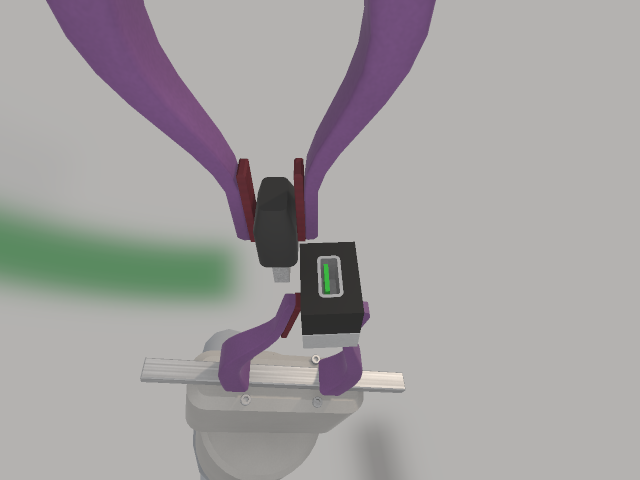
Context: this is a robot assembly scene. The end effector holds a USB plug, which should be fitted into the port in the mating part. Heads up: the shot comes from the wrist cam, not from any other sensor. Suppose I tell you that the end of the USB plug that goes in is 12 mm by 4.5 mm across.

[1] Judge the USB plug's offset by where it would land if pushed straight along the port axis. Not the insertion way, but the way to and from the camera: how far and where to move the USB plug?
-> 4 mm closer to the camera
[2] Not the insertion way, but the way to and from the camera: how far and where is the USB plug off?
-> 4 mm too far from the camera
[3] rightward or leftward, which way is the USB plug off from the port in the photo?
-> leftward
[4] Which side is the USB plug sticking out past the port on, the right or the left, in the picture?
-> left
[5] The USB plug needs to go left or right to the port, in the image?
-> Right
